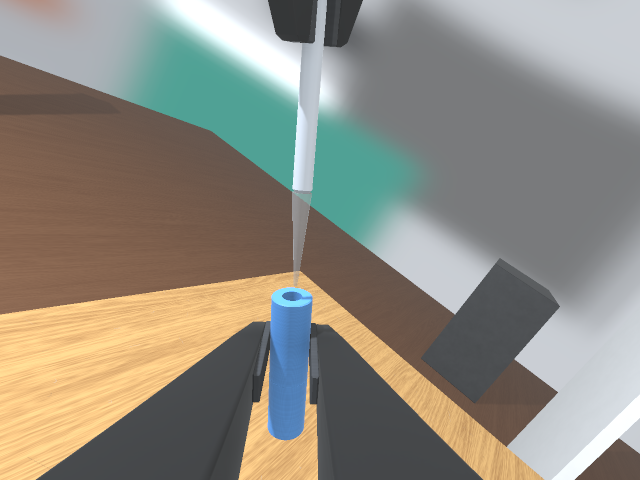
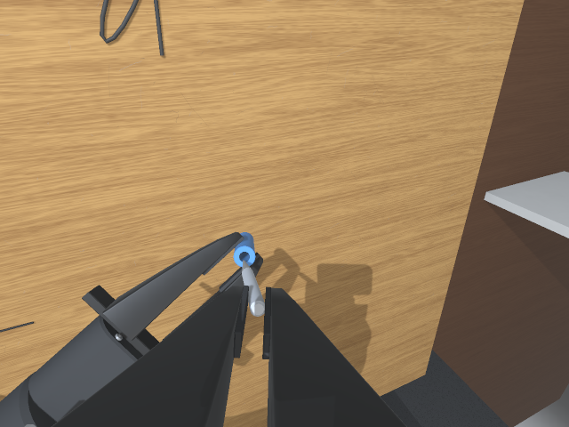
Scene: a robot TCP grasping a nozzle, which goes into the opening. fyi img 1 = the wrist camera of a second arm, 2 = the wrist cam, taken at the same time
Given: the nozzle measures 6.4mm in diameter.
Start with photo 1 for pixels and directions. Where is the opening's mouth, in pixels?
[292, 296]

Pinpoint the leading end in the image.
[295, 285]

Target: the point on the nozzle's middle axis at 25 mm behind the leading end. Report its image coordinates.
[300, 215]

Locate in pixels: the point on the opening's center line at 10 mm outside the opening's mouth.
[293, 270]

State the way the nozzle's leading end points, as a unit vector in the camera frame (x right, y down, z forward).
[-0.08, 0.97, 0.24]

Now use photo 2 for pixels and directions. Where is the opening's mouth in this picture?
[244, 256]

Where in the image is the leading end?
[243, 261]

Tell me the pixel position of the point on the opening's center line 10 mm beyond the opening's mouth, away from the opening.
[244, 260]

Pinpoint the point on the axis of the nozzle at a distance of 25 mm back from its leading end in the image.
[246, 269]

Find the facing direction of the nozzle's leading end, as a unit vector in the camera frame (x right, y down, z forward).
[-0.18, -0.07, 0.98]

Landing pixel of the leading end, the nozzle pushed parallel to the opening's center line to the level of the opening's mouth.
[243, 259]

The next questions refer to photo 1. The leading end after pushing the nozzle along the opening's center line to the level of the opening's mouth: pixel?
[294, 298]

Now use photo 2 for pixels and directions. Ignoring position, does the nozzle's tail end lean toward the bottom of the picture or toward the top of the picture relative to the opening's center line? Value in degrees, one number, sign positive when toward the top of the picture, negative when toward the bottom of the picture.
2

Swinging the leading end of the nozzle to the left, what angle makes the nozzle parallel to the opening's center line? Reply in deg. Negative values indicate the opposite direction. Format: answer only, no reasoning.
-4

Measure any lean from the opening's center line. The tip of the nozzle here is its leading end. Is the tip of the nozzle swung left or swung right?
It's swung left.

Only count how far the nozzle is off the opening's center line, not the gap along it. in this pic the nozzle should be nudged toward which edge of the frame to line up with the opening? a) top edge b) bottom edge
a

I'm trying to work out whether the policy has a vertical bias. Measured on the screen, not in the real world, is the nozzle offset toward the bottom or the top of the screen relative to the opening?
Bottom
